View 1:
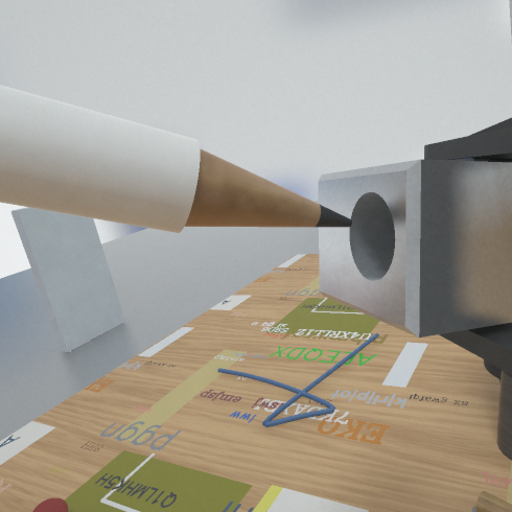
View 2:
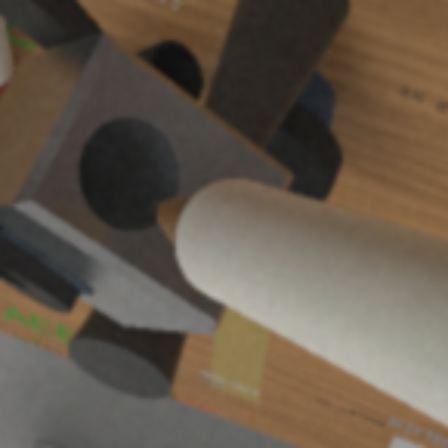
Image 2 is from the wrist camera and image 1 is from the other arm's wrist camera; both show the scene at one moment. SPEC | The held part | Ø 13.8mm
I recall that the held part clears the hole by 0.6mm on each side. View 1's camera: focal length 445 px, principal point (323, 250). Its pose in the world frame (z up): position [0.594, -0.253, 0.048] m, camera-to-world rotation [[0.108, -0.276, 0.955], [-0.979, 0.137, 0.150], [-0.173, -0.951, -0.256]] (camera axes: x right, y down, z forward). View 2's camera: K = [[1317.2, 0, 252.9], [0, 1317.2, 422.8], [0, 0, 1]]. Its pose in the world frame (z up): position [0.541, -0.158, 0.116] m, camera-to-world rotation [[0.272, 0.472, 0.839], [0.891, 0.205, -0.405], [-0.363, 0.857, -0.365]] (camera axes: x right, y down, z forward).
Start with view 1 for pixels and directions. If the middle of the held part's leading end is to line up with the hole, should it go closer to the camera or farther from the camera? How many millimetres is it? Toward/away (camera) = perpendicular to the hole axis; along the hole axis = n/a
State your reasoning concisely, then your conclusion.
View 1: leading end at (349, 223), hole at (370, 236)
View 2: leading end at (154, 207), hole at (130, 174)
Let g be the gap along the axis, d the offset away from view 1's camera, and s the offset downward in view 1
s ≈ -2.5 mm
In view 1 it looks 3.5 mm out along the axis: 0.86 g + 0.51 d + 0.01 s = 3.5
In view 2 it looks 4.6 mm across the axis (down is positive): 0.55 d - 0.83 s = 4.6
Solving: g = 1.4 mm, d = 4.6 mm
Answer: closer, 4.6 mm
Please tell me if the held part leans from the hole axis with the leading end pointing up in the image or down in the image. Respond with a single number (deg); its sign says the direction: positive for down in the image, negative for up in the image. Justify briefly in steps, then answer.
Leading end at (349, 223)
30 mm back along its center line: (176, 184)
If it were straight, that would be at (171, 229)
The difference has a component of 43.7 px up in the image
At about 6.84 px/mm, that's 43.7 / 6.84 = 6.4 mm
Its rear end leans asin(6.4 / 30) = 12° that way, so its leading end points down in the image
Answer: 12
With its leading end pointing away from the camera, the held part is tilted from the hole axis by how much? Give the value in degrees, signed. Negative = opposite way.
4
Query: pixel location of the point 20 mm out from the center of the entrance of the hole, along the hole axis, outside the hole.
(255, 242)
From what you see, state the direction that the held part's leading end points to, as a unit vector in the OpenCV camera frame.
[0.86, 0.16, 0.48]
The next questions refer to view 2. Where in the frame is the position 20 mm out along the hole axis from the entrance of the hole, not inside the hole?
(205, 166)
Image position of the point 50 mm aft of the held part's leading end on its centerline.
(310, 272)
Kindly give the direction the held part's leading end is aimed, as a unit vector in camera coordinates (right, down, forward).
[-0.38, -0.27, 0.88]
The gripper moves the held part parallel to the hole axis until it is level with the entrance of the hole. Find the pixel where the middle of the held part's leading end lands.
(150, 207)
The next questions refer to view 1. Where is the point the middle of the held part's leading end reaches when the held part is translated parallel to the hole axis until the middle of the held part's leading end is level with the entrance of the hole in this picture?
(356, 222)
